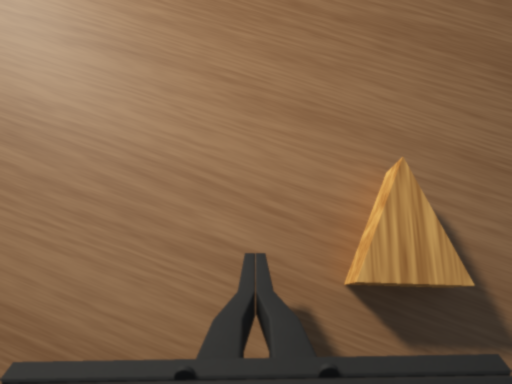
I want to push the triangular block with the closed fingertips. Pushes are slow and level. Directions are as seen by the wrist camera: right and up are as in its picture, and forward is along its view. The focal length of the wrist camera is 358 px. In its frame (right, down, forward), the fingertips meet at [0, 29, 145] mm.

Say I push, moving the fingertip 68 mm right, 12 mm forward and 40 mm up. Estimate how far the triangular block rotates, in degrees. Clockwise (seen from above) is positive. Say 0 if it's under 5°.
27
